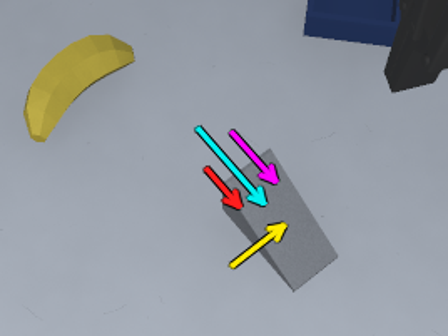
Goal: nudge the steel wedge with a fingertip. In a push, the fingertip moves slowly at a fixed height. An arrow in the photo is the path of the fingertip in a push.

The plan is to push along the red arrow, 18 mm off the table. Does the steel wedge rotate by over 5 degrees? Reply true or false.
true
